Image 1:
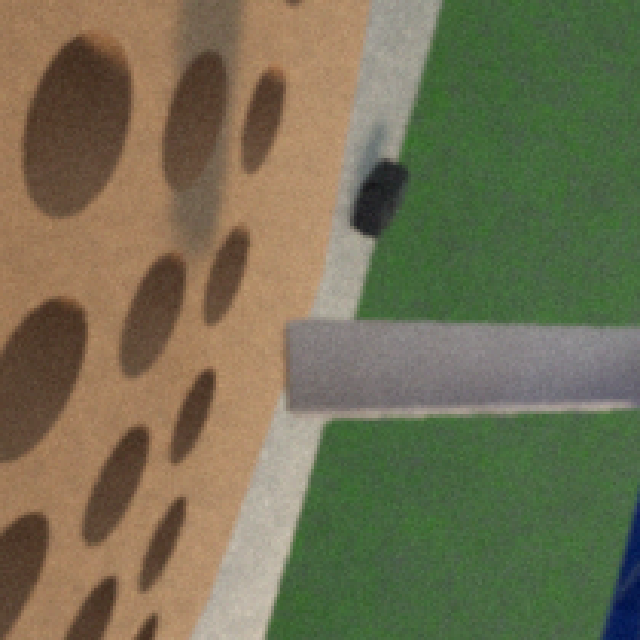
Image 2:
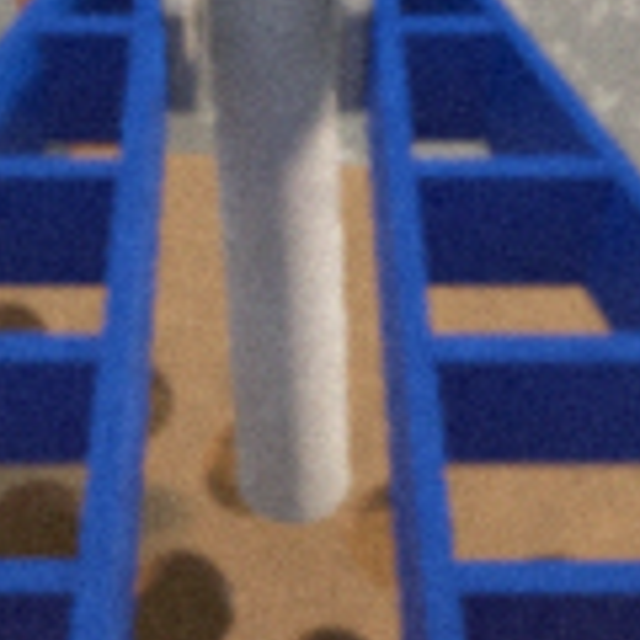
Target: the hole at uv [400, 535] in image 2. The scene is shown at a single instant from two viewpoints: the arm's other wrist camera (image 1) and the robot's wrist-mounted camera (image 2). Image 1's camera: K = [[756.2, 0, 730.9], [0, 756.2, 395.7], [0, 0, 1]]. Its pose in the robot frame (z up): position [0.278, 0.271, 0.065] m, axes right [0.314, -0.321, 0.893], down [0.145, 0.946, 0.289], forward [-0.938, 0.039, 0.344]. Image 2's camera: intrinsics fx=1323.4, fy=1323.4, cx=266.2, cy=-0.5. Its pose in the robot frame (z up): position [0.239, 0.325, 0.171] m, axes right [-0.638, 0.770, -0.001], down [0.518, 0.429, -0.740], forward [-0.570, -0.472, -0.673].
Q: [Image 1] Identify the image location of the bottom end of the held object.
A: x=287, y=368
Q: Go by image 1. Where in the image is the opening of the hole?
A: x=193, y=415
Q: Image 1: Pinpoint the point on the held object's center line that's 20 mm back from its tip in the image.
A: x=482, y=368
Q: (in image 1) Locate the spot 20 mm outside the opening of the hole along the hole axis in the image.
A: x=386, y=463
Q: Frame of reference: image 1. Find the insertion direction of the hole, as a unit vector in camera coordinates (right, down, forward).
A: [-0.89, -0.29, -0.34]
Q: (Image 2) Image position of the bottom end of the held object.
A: x=293, y=489
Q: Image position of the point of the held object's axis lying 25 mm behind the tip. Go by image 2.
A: x=282, y=267
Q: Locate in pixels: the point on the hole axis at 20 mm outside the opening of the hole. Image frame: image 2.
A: x=415, y=432
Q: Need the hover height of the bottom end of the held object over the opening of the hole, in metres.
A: 0.0082
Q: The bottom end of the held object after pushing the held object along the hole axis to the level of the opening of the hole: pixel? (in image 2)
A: x=292, y=529
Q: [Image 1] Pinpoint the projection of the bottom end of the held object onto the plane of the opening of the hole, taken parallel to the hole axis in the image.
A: x=197, y=344
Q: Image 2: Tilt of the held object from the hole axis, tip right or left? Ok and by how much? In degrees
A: 5.3° right
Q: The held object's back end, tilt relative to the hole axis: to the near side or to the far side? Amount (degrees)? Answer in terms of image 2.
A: 20.9° to the far side
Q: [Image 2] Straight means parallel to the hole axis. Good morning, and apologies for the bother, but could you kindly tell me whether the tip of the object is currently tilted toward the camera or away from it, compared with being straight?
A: Toward
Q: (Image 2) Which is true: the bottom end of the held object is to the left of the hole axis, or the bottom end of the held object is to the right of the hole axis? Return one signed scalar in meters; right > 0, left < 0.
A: -0.0108
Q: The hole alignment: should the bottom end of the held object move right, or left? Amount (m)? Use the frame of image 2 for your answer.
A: 0.0108 m right
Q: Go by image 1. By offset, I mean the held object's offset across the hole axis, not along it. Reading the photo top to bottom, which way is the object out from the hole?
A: Toward the top
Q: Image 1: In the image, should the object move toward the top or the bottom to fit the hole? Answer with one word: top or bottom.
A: bottom
